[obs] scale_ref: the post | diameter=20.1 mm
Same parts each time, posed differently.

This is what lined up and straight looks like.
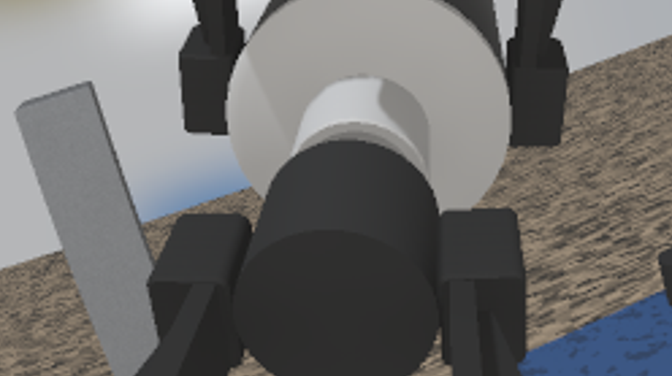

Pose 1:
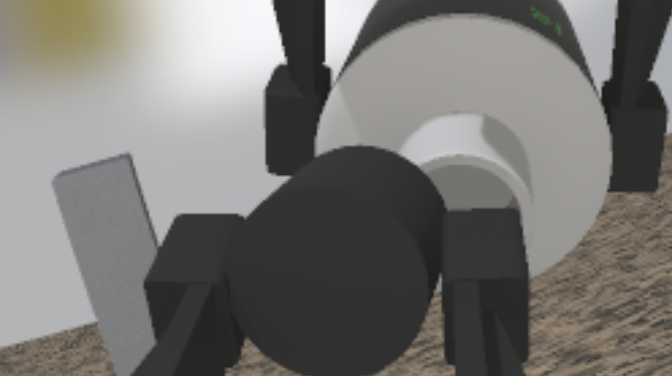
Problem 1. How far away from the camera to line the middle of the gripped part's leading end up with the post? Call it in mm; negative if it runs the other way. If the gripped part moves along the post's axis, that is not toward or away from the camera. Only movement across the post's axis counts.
-2.4

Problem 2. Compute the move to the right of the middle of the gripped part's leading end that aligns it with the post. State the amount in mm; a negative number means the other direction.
12.5

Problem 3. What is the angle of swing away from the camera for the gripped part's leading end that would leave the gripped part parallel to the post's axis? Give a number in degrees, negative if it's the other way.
-8.5
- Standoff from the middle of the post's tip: 2.1 mm

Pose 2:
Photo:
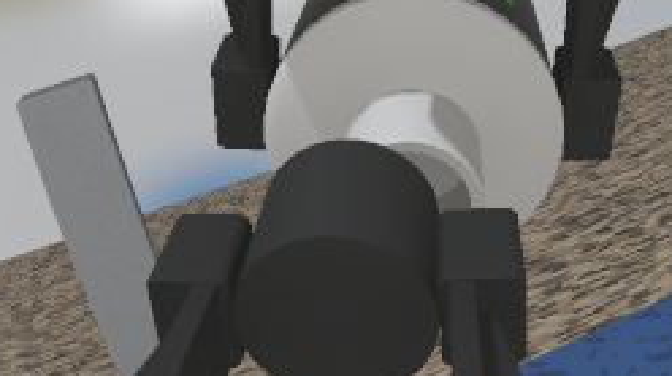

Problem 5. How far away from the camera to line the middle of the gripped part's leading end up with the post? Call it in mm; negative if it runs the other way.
-1.2

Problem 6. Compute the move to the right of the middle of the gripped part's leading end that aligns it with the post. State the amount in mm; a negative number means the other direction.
7.5

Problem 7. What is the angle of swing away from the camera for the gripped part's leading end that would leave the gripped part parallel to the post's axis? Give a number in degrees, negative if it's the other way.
1.6
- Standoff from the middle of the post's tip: 1.9 mm

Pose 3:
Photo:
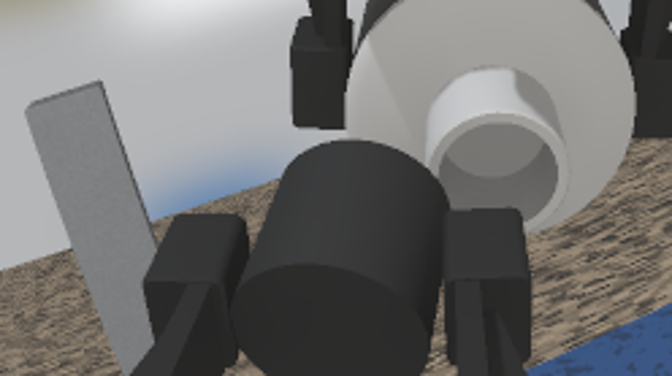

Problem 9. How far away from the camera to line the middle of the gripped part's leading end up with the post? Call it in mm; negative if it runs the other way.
-1.2

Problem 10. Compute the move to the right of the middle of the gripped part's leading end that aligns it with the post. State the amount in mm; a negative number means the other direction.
17.9

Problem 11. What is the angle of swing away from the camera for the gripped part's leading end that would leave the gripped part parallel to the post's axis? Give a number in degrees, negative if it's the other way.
11.2
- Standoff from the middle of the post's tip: 7.6 mm

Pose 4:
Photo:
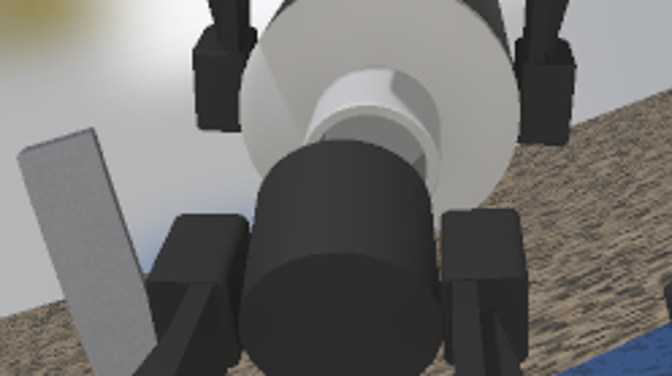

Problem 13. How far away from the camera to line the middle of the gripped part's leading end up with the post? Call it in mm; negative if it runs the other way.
-1.5

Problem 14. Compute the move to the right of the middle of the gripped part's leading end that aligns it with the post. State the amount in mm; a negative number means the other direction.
2.2

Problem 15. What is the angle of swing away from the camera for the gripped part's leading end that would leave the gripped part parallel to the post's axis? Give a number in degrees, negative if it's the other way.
9.2
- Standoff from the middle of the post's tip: 12.1 mm

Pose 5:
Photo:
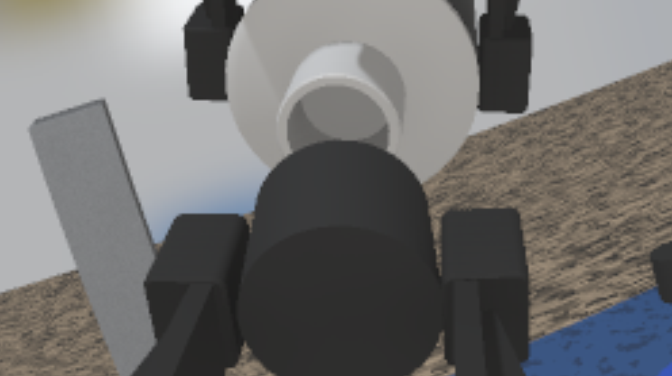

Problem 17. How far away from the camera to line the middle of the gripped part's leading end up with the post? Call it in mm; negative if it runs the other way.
1.1

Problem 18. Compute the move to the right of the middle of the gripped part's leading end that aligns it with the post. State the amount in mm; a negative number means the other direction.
-3.6
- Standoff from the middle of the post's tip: 28.9 mm

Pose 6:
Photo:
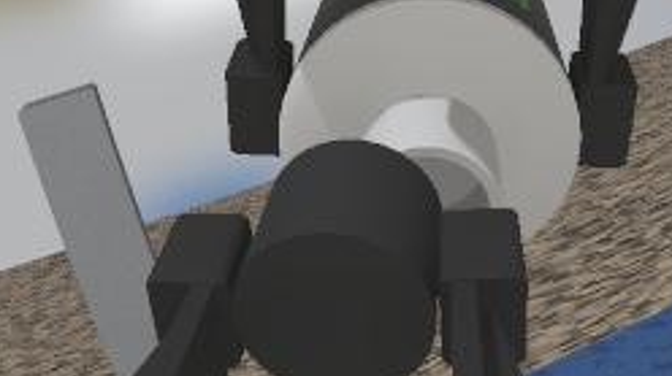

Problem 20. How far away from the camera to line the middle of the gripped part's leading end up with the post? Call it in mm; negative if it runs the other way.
-1.3

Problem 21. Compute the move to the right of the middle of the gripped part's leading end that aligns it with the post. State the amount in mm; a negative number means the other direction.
9.4

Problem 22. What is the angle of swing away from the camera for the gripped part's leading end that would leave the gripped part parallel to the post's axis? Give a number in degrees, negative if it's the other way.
1.2
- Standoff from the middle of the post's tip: 0.6 mm

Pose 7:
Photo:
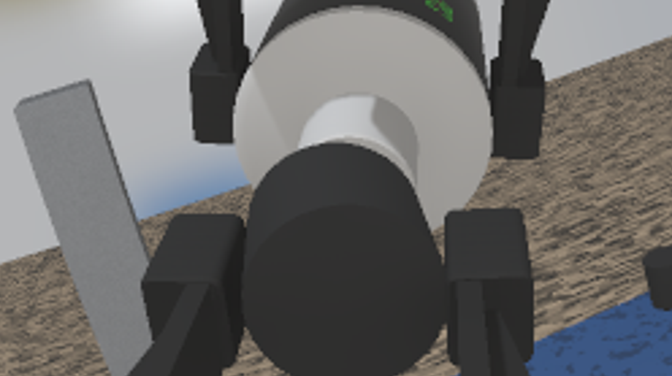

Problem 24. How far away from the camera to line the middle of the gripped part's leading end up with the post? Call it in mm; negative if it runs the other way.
7.2

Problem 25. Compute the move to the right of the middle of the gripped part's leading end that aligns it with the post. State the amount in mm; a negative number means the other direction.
1.5

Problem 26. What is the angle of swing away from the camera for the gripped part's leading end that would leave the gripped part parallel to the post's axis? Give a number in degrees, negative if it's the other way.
-9.5
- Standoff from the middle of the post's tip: 22.7 mm
